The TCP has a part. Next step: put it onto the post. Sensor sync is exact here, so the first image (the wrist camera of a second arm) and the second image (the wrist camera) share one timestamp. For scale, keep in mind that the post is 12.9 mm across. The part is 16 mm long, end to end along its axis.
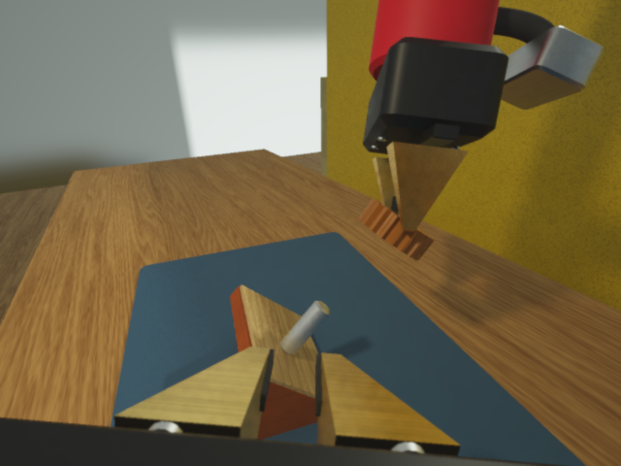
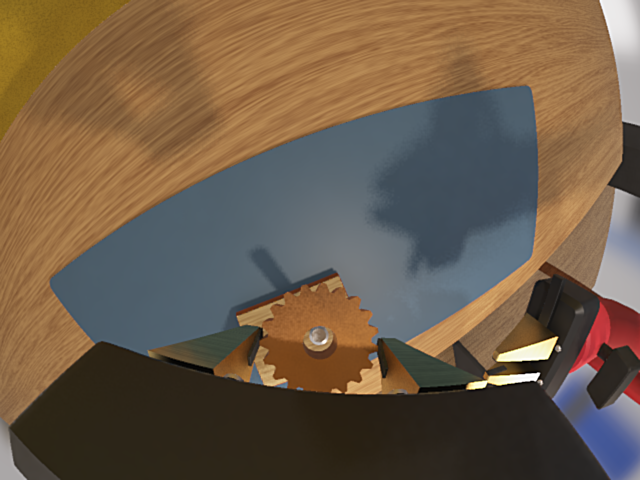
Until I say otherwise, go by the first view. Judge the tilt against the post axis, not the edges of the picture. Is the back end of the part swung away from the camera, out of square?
No
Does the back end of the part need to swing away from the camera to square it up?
Yes
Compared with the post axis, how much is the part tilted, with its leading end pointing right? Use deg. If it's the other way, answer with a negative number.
3.9
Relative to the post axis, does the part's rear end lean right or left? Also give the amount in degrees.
left, 3.9°
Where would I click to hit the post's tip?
x=323, y=305
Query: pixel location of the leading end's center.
x=388, y=238
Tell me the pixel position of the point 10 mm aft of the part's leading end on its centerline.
x=397, y=225
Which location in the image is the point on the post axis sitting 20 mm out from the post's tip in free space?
x=343, y=283
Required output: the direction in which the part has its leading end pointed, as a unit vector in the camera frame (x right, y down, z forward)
[-0.55, 0.81, 0.21]
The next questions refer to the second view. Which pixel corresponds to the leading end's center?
x=317, y=336
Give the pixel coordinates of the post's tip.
x=318, y=335
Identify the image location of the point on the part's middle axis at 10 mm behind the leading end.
x=319, y=340
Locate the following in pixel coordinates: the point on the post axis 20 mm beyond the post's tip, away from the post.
x=318, y=337
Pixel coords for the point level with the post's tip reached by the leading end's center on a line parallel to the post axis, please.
x=318, y=330
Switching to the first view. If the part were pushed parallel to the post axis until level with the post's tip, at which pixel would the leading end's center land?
x=327, y=308
